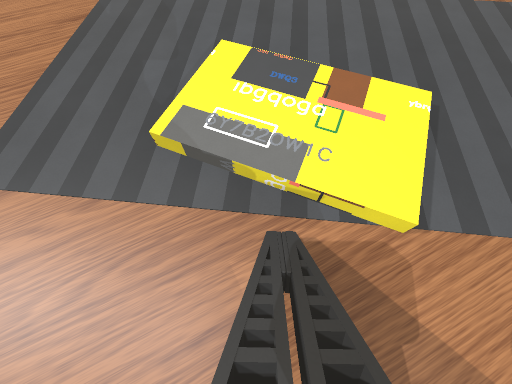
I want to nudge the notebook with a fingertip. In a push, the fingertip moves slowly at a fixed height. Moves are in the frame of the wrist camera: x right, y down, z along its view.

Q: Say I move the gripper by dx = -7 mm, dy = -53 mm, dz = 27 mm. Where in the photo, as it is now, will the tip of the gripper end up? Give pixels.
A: (263, 135)

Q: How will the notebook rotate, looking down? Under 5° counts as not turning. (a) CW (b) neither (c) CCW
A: a
